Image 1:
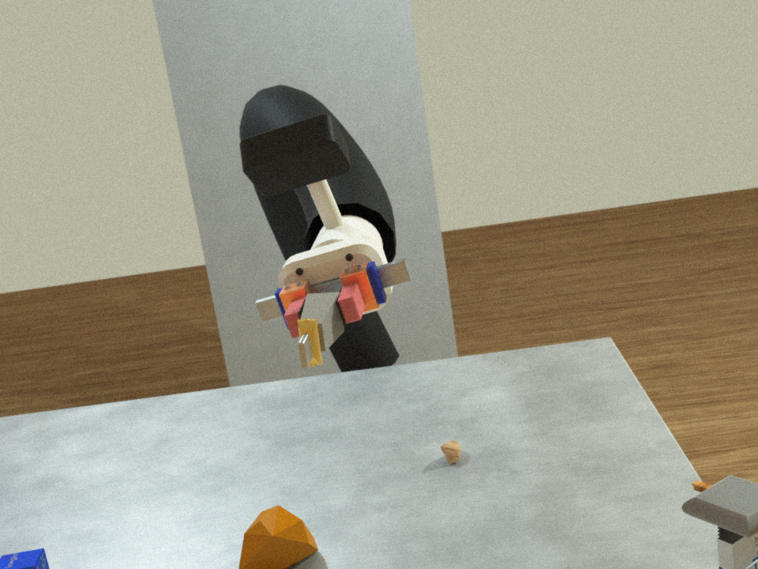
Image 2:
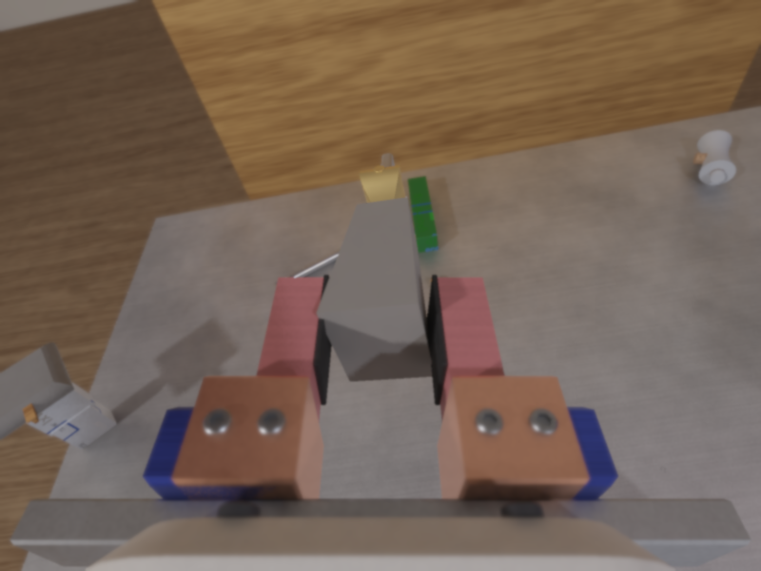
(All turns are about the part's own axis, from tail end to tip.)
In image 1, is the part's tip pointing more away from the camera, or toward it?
toward
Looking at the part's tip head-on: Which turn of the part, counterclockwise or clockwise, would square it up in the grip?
counterclockwise
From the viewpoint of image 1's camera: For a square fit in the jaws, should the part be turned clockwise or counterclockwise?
counterclockwise
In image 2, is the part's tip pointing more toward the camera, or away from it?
away
